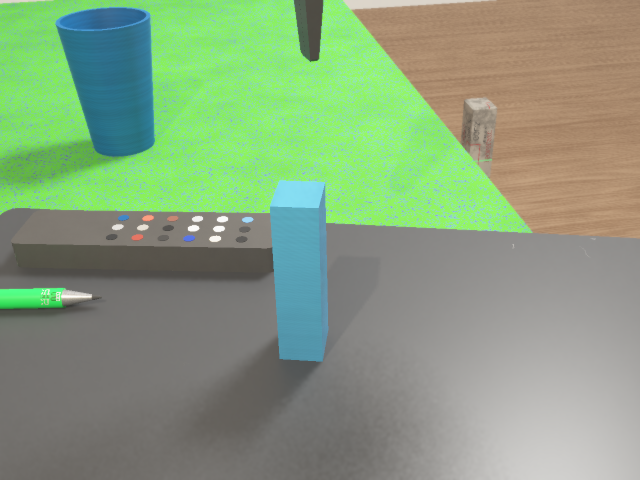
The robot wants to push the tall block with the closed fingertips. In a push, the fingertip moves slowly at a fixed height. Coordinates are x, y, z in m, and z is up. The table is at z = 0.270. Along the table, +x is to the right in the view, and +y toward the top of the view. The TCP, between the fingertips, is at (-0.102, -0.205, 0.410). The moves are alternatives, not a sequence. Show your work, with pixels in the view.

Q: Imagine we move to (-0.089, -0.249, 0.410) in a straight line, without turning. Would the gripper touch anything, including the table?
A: Path of the gripper's tip: (309, 58) to (340, 89)
Height above the table: 0.140 m to 0.140 m
Nothing is in the way.
Answer: No

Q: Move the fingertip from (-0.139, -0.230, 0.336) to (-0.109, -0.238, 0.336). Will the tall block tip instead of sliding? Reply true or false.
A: Center of mass: (301, 273)
Path: (239, 221) to (298, 228)
The push is 0.066 m up, and the edge of the base is 0.013 m past the center of mass.
Tipping takes table friction over about 0.2, and most tables have more.
Answer: true
